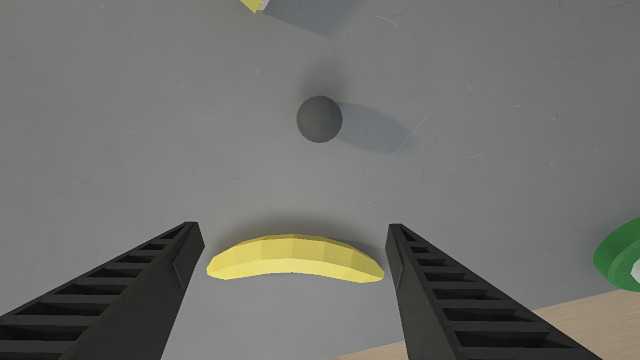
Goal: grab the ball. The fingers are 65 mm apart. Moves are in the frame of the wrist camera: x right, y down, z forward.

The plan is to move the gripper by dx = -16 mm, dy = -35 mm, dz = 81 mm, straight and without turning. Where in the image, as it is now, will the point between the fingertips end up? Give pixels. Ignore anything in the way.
(281, 155)

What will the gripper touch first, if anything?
Nothing
